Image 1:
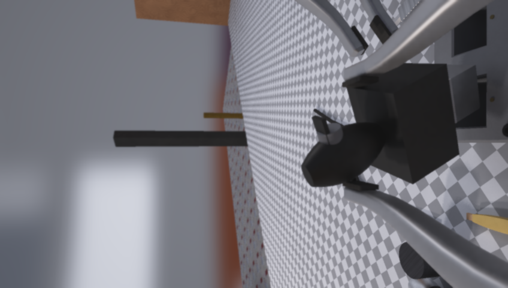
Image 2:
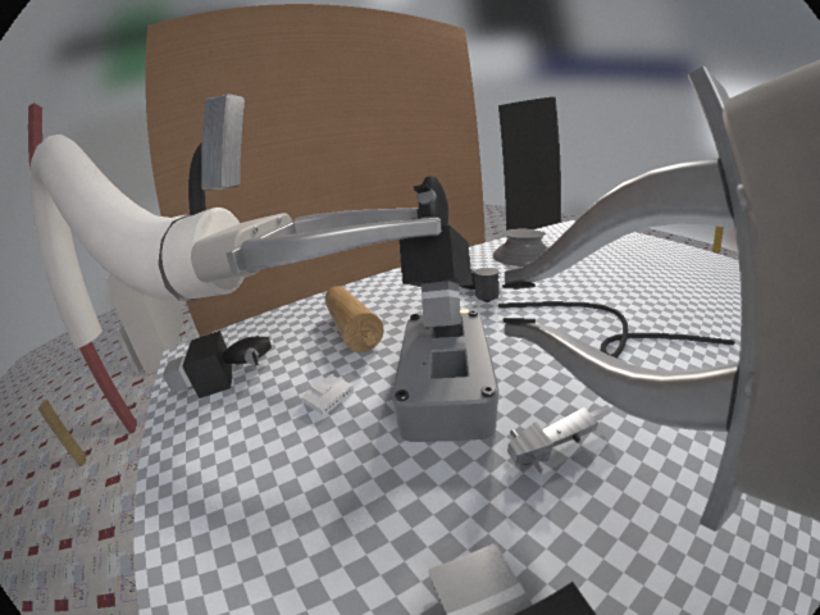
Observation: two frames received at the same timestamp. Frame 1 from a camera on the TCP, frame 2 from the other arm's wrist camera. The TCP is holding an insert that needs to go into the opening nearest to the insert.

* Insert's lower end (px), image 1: [462, 85]
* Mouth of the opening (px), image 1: [467, 103]
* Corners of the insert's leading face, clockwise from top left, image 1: [445, 64], [475, 65], [480, 106], [450, 102]
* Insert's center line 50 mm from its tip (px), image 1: [385, 130]
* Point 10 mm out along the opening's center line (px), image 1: [451, 102]
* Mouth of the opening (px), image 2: [447, 326]
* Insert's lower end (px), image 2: [443, 325]
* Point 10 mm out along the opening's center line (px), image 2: [446, 312]
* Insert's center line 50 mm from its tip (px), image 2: [437, 244]
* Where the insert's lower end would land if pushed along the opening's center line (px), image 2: [444, 333]
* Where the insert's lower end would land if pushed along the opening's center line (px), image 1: [471, 85]
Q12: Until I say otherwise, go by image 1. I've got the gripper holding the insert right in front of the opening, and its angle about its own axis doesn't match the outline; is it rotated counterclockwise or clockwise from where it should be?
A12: It's rotated 16° clockwise from where it should be.
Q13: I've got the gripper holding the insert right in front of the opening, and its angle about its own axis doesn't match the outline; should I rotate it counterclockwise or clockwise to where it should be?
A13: Rotate it 16° counterclockwise.
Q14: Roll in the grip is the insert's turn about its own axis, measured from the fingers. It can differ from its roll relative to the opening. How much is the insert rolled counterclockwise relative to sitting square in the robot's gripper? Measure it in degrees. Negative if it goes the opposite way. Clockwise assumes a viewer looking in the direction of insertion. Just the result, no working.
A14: -16
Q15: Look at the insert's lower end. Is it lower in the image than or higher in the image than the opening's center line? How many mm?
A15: Higher, 9.0 mm
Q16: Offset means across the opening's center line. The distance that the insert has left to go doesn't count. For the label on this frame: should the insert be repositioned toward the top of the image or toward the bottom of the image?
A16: Bottom
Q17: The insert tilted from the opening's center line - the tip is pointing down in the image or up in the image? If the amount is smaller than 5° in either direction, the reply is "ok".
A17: Up
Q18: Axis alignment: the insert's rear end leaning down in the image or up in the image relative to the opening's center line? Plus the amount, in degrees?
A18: Down, 27°
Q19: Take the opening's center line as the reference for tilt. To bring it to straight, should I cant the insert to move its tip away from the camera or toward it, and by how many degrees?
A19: Tip toward the camera, 6°
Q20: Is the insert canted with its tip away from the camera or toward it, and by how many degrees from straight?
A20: Tip away from the camera, 6°
